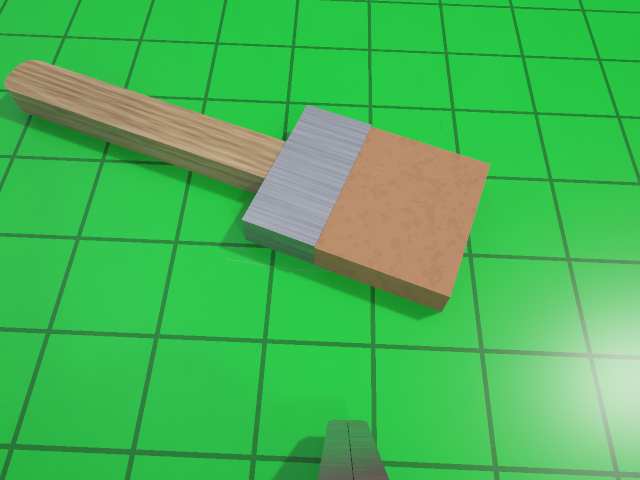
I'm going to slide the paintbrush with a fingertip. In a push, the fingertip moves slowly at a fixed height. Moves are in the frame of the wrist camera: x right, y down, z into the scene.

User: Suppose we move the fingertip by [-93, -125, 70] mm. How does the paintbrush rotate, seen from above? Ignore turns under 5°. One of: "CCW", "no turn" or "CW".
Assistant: CW

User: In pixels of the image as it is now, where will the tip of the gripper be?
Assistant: [111, 62]

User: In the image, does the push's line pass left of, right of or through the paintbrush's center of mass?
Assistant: Left of it

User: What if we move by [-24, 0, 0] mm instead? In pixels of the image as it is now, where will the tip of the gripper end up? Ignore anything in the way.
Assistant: [259, 427]

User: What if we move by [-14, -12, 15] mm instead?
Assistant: [299, 371]
